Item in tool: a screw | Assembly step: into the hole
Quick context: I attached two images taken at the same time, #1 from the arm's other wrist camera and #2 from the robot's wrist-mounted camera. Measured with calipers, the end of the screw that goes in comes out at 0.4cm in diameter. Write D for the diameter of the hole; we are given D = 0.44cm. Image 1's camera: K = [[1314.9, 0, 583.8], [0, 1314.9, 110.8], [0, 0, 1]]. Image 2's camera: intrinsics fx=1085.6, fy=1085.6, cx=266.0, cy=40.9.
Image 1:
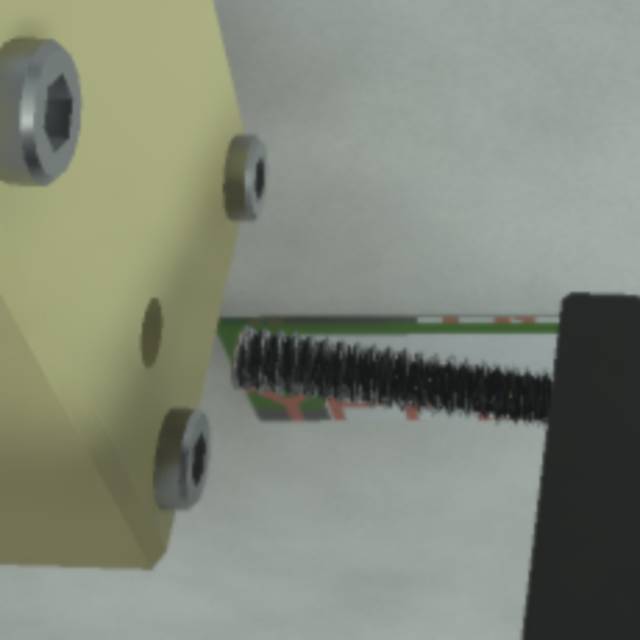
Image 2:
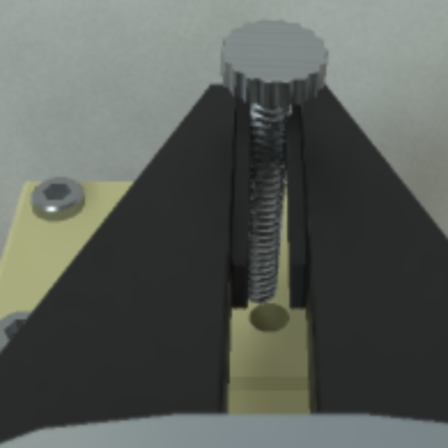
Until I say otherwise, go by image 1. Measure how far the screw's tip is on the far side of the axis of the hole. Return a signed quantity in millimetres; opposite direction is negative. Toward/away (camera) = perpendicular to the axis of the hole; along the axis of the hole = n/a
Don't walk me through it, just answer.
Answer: -2

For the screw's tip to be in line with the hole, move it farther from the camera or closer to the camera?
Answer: Farther

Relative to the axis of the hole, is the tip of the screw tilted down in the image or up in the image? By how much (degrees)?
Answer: Up, 6 degrees

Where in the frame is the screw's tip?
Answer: [238, 357]

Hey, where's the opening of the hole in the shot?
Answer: [151, 332]

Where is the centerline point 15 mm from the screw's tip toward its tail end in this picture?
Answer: [481, 390]

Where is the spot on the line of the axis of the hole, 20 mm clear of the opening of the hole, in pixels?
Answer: [469, 345]

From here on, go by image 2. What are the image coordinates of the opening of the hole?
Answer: [269, 317]

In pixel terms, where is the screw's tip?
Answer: [258, 290]

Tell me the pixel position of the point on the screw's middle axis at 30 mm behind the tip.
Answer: [273, 66]

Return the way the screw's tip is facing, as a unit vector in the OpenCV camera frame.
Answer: [-0.05, 0.81, 0.59]

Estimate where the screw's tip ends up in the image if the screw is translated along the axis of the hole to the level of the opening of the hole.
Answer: [258, 331]

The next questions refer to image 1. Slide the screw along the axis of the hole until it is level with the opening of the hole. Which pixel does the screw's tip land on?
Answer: [140, 353]
